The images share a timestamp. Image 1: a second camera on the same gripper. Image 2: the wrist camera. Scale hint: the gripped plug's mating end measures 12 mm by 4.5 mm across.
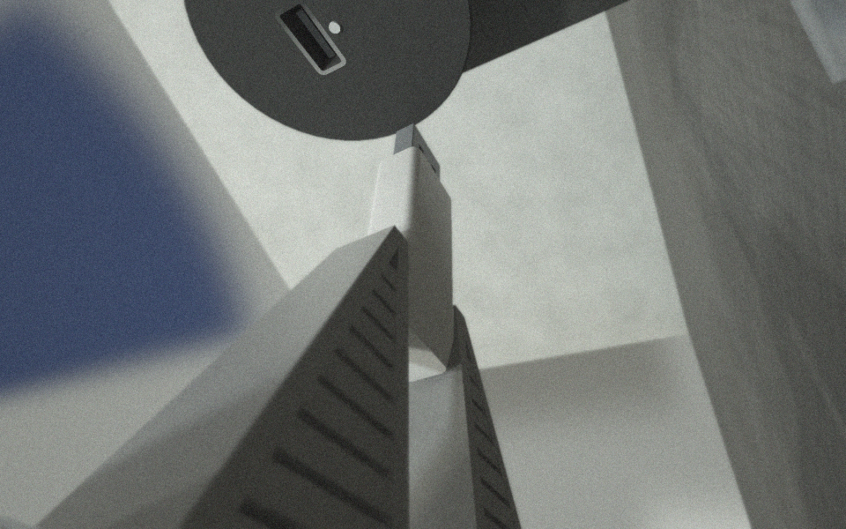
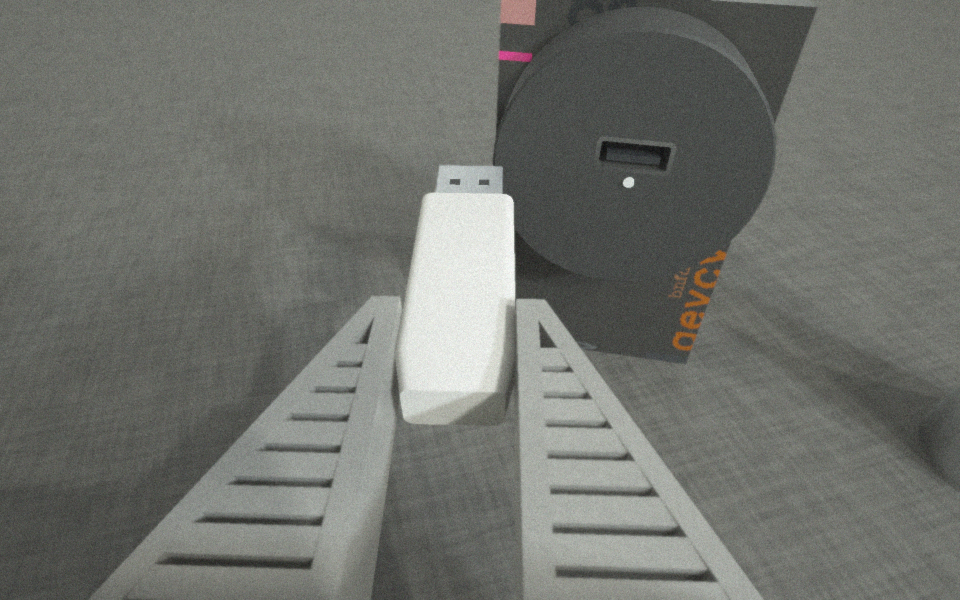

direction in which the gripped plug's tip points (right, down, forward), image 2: [0.03, -0.71, 0.71]
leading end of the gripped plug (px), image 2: (471, 175)
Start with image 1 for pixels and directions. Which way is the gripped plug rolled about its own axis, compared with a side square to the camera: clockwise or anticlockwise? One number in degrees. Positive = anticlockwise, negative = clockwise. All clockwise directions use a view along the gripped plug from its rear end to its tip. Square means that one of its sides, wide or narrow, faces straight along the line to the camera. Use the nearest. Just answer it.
32
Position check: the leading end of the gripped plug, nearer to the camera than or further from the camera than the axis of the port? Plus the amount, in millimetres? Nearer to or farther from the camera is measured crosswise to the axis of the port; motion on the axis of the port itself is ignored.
18.5 mm further
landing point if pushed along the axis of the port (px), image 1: (419, 141)
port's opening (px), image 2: (634, 156)
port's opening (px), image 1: (311, 39)
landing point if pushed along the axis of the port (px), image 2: (473, 169)
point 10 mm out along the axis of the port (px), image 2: (635, 182)
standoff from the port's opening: 2.5 mm
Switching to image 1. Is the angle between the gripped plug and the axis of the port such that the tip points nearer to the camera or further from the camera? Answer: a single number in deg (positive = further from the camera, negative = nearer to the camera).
10
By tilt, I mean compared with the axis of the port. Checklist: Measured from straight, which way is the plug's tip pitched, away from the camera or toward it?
The tip is pitched 10° away from the camera.
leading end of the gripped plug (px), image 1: (418, 149)
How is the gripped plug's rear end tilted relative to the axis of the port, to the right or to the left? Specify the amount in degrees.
2° left
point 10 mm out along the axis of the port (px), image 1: (302, 72)
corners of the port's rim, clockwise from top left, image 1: (278, 15), (299, 3), (342, 61), (322, 71)
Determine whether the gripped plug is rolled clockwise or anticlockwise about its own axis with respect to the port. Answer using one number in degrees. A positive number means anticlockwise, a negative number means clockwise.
1
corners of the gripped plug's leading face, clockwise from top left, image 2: (439, 164), (502, 165), (502, 185), (440, 185)
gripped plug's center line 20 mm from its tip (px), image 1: (414, 207)
